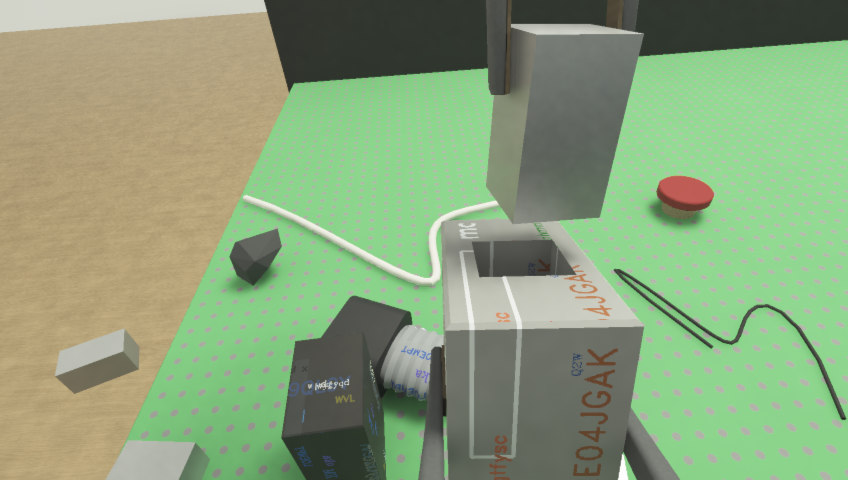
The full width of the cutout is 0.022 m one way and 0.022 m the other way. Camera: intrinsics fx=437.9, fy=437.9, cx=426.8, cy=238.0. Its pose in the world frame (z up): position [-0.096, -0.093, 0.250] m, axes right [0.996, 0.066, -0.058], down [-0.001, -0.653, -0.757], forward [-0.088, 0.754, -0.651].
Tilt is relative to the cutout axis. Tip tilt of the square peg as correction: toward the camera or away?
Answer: As correction, the tip should be tilted 9° toward the camera.
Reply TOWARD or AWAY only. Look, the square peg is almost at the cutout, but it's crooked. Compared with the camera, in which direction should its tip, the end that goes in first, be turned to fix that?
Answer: TOWARD
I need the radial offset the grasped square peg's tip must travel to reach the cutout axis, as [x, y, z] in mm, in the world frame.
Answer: [-5.1, -5.6, 2.0]
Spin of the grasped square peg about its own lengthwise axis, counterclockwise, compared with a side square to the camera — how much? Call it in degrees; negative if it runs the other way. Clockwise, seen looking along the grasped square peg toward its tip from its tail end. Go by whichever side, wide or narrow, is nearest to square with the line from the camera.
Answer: 26
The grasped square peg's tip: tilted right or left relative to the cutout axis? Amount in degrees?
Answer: left, 5°
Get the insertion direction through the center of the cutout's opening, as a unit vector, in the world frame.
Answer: [0.00, -0.34, -0.94]
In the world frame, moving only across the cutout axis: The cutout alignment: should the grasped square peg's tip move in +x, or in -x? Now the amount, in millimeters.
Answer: -x, 5 mm
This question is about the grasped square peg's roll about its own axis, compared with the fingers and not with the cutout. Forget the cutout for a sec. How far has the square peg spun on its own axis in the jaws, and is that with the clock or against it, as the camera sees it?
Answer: 7 degrees against the clock
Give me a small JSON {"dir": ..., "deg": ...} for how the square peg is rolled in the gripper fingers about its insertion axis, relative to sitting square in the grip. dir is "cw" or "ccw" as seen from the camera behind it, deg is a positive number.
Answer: {"dir": "ccw", "deg": 7}
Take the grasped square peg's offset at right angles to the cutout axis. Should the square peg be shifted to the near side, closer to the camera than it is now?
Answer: Yes
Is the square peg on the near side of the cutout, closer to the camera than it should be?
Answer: No
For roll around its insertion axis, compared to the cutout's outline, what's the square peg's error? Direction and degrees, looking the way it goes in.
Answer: Counterclockwise 11°
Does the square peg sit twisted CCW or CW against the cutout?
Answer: It sits twisted 11° CCW.
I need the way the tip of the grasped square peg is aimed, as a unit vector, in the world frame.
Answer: [-0.06, -0.18, -0.98]
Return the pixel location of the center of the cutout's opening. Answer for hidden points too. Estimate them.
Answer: (519, 256)
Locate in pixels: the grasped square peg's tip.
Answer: (539, 201)
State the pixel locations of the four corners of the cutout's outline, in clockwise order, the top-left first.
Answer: (471, 241), (552, 239), (576, 275), (479, 277)
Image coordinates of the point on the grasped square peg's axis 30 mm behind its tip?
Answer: (558, 75)
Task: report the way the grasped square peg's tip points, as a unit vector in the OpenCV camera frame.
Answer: [-0.01, 0.86, 0.51]
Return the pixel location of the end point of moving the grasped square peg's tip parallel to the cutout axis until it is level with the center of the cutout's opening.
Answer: (536, 247)
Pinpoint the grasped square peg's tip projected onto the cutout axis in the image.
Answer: (521, 208)
